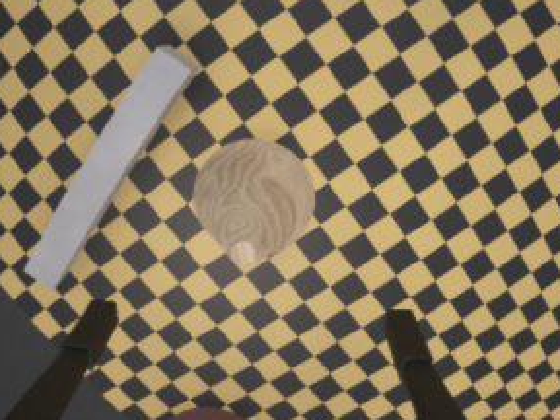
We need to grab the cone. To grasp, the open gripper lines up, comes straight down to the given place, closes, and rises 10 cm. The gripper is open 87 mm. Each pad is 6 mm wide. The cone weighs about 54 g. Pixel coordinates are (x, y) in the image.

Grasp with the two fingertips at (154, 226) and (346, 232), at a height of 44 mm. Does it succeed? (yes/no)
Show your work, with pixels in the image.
Way in: clear.
The fingers overlap it by 27 mm from their tips.
Width at the pads: 29 mm
Once gripped, the pads press on it about 20° from head-on.
Weight: about 54 g
Center of mass: (251, 212), 1 mm horizontally from the middle of where it's gripped
The pads can hold that.
Answer: yes
